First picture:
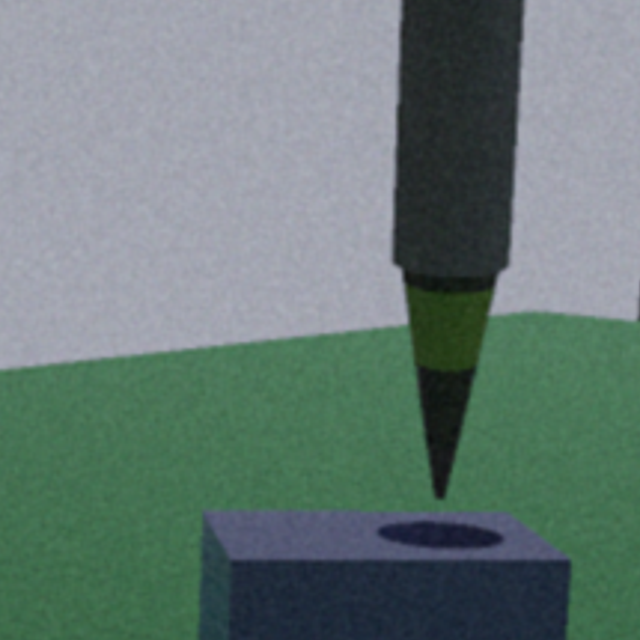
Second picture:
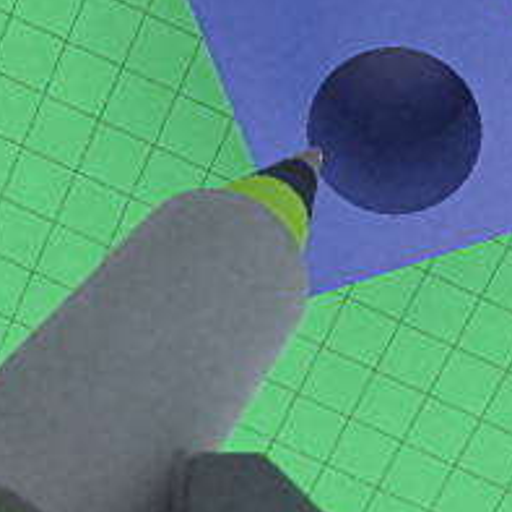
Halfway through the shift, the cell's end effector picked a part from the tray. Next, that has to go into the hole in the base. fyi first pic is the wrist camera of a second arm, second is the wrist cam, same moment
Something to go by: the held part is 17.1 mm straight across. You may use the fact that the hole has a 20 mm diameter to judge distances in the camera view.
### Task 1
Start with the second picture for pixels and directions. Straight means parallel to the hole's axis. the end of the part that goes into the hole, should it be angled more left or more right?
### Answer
left

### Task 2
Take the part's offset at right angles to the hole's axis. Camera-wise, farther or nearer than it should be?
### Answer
Farther

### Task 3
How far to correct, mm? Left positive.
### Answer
-8.4 mm

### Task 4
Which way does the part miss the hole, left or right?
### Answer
left

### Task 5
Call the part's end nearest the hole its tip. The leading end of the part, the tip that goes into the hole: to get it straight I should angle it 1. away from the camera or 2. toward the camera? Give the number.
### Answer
1

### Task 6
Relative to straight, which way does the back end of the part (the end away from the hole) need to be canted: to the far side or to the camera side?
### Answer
Camera side

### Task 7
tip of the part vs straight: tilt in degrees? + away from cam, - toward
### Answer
-2°
